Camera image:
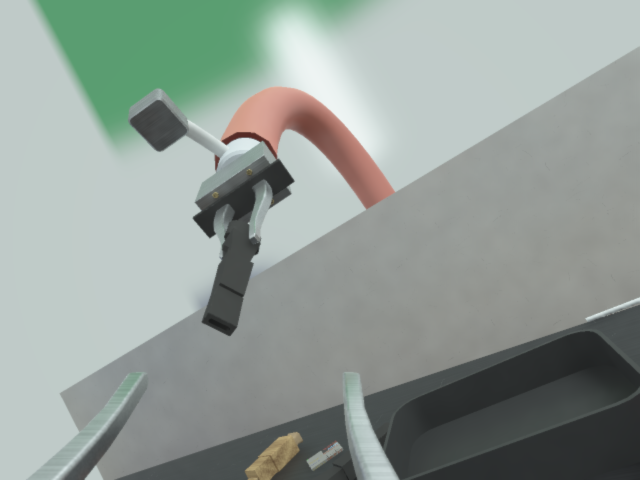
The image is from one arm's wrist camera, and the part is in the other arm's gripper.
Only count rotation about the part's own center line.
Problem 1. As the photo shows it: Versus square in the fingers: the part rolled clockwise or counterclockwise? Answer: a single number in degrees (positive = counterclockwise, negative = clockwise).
23
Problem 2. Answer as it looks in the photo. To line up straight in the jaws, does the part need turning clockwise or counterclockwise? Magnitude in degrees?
23° clockwise
